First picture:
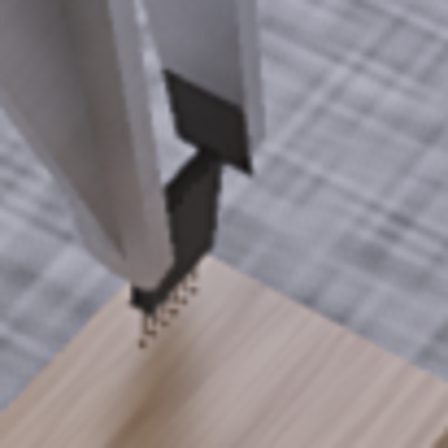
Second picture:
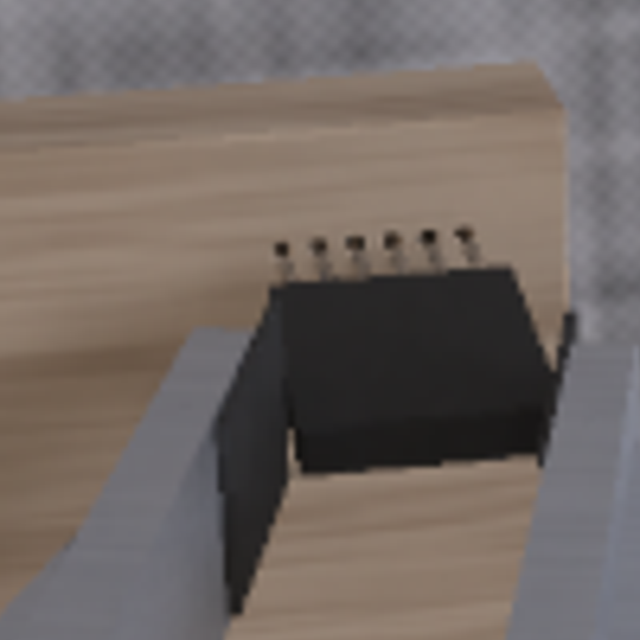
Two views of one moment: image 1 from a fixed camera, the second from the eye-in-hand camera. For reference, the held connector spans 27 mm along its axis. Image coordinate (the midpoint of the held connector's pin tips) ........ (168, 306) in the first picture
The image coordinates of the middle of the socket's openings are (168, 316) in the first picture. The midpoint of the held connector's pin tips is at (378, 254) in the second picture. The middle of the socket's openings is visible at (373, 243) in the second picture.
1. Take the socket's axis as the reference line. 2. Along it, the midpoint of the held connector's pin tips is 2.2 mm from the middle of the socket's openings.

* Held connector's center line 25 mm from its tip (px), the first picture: (180, 191)
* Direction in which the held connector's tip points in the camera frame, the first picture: [0.00, 0.68, 0.73]
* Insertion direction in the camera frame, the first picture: [0.01, 0.71, 0.70]
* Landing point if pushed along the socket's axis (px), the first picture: (168, 316)
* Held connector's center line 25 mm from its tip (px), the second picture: (428, 428)
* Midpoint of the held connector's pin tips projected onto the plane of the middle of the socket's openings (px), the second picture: (373, 242)
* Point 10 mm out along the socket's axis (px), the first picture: (172, 269)
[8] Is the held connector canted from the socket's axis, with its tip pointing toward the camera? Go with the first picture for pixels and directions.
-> No
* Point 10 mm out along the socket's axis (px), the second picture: (396, 301)
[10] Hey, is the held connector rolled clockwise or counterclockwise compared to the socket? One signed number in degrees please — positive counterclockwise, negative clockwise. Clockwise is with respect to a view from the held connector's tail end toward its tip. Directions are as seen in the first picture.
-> 0
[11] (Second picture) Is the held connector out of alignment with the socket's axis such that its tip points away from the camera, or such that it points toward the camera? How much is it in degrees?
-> Toward, 1°
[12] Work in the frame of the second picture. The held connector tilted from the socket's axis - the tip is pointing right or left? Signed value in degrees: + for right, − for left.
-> 2
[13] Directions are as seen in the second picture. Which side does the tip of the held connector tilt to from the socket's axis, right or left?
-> Right
